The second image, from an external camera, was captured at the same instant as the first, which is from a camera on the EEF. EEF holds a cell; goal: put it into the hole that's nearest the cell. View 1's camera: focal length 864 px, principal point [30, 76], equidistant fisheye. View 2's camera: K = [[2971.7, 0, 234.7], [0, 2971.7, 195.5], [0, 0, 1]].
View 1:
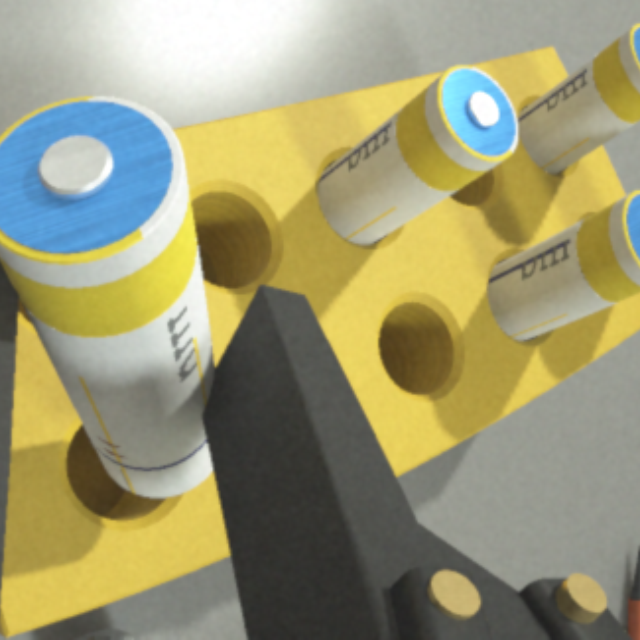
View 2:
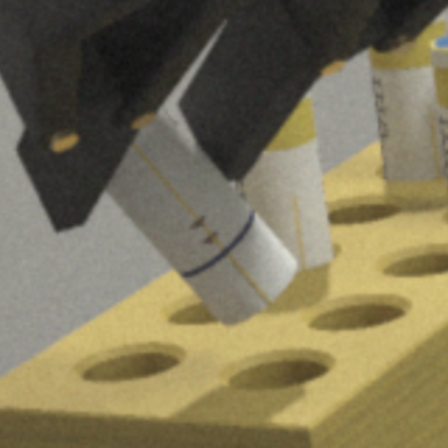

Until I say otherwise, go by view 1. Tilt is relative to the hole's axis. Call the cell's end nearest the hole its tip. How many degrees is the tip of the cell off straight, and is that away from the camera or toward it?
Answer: 23.5°, away from the camera
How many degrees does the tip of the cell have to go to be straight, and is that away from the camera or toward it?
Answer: 23.5°, toward the camera
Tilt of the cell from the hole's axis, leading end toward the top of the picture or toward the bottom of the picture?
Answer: Down
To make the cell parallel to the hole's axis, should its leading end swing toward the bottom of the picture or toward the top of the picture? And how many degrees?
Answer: Up, 20.9°
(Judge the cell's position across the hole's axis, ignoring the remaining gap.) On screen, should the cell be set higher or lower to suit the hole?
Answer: lower
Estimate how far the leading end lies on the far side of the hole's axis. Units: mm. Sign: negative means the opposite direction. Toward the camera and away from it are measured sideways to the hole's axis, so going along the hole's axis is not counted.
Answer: 1.0
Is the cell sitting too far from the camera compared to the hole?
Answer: Yes
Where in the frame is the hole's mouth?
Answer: [126, 463]
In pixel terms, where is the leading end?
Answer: [161, 440]
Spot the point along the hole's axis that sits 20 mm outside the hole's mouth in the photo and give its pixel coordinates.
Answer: [173, 452]
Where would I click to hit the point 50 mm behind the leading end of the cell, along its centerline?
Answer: [106, 264]
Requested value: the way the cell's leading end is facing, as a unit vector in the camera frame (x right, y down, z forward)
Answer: [0.23, 0.69, 0.68]
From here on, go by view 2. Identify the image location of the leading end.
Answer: [259, 292]
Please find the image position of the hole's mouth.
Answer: [276, 369]
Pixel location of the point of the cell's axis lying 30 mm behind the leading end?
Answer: [158, 176]
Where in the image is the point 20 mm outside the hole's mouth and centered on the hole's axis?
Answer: [262, 267]
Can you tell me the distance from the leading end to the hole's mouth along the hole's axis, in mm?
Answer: 14.6 mm
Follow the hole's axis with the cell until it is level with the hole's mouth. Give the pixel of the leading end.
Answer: [269, 366]
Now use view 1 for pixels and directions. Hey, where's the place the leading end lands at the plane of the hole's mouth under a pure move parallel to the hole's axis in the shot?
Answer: [128, 449]
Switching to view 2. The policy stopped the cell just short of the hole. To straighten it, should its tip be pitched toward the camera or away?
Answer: Its tip should be pitched toward the camera.
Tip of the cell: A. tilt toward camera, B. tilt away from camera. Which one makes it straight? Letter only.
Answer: A
